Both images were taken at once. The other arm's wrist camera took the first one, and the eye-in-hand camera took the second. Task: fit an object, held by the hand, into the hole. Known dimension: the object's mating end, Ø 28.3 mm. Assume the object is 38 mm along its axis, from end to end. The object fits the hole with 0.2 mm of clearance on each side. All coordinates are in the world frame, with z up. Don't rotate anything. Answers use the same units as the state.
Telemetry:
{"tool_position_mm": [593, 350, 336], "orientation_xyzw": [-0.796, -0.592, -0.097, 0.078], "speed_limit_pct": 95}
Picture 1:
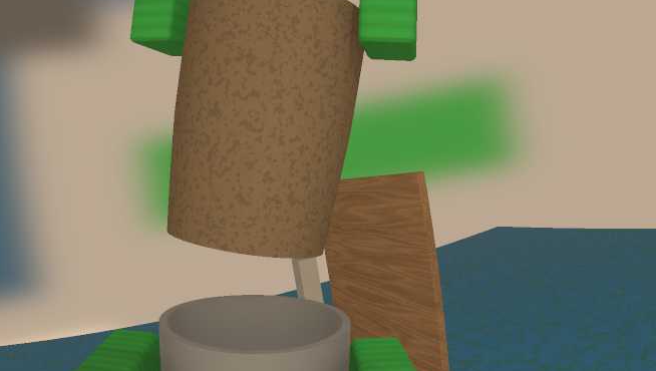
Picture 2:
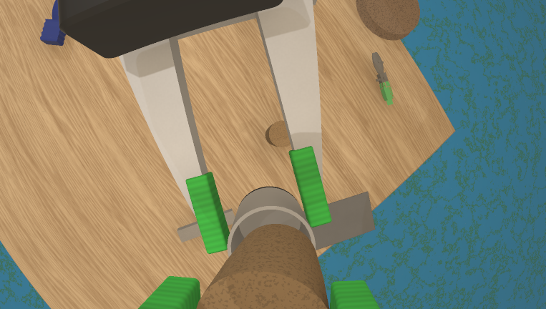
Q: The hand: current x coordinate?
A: 593

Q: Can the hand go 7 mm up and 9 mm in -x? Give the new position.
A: [584, 350, 343]
